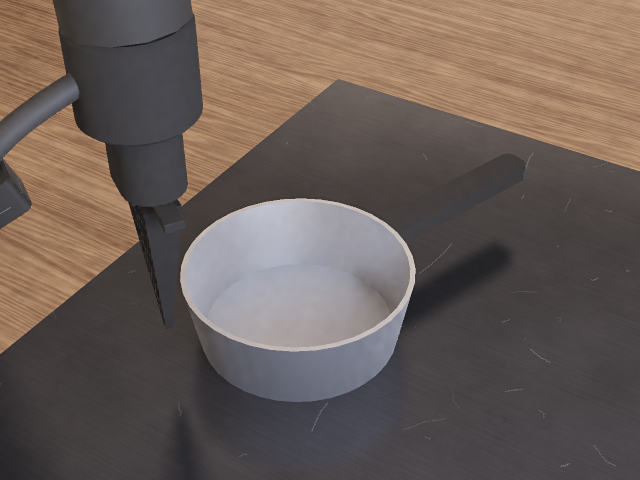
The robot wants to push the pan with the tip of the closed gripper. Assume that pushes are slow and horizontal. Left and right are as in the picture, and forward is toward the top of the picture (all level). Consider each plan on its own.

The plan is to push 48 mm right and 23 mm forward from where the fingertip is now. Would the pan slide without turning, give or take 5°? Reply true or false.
true

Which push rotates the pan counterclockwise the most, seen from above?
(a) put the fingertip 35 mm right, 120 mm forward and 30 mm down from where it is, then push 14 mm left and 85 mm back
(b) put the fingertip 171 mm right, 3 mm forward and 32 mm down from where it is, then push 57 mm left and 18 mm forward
(a)

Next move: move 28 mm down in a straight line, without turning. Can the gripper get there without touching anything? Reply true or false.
true

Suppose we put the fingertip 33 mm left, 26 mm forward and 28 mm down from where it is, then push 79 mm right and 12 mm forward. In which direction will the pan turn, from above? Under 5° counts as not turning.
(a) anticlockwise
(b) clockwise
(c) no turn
c

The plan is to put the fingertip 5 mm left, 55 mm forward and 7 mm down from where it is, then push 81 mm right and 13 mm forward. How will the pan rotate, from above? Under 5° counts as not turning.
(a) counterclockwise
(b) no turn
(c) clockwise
c

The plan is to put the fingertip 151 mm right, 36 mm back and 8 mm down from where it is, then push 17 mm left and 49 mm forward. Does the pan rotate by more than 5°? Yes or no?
Yes

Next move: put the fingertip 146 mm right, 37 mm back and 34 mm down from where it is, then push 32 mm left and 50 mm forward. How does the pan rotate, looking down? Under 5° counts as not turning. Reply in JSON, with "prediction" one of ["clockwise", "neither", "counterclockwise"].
{"prediction": "neither"}
